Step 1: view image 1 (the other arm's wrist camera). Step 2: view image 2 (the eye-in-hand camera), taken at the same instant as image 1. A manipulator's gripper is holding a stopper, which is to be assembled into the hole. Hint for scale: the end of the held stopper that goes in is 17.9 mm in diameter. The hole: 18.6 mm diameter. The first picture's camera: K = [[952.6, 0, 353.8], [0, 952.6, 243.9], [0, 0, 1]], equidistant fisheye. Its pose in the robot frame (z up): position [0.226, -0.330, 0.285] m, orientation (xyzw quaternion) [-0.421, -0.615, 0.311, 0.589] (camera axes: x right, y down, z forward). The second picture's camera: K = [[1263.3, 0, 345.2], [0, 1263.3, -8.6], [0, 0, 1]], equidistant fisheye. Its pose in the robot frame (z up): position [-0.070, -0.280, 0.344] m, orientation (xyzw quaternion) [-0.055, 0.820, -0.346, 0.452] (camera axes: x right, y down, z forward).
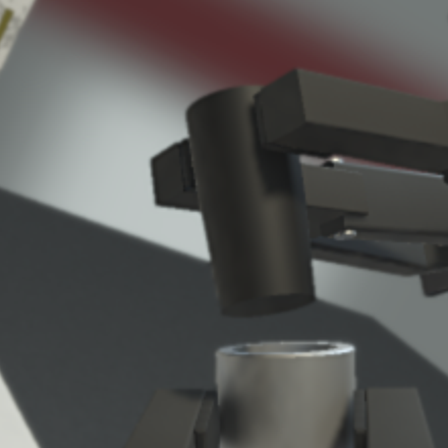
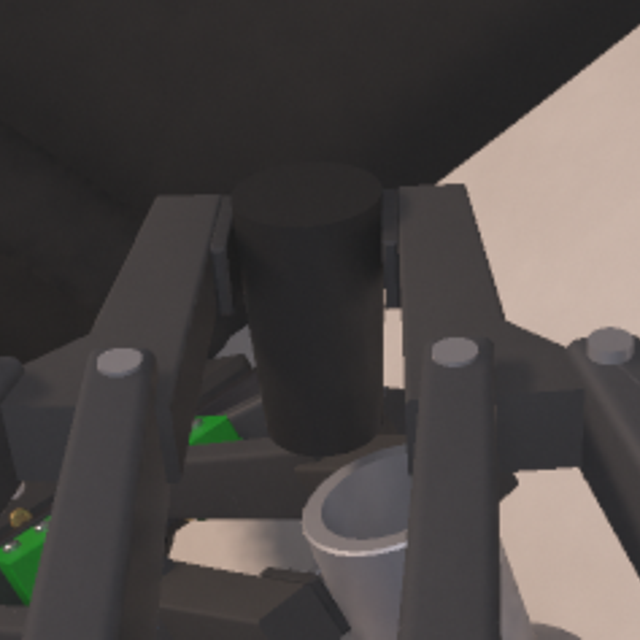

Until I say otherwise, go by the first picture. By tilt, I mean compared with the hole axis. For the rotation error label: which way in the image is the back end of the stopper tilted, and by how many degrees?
Left, 7°

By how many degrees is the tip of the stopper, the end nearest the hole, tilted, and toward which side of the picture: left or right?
7° to the right

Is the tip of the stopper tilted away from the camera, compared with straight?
No

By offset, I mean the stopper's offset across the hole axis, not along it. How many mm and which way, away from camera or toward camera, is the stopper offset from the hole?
11 mm toward the camera.

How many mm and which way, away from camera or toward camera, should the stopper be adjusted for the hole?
11 mm away from the camera.

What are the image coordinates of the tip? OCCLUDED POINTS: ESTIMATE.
(268, 306)

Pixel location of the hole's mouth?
(284, 348)

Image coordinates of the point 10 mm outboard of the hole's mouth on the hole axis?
(283, 291)

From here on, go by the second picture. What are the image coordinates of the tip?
(324, 422)

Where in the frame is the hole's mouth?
(387, 495)

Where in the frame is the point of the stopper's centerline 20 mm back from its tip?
(314, 297)

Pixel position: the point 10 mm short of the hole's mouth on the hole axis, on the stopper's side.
(363, 435)

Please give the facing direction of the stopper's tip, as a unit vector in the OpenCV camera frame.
[0.06, 0.96, 0.28]

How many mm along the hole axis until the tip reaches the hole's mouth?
8 mm

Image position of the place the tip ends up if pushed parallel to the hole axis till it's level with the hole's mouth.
(343, 467)

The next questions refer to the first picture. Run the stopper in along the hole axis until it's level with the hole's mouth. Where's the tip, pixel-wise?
(270, 354)
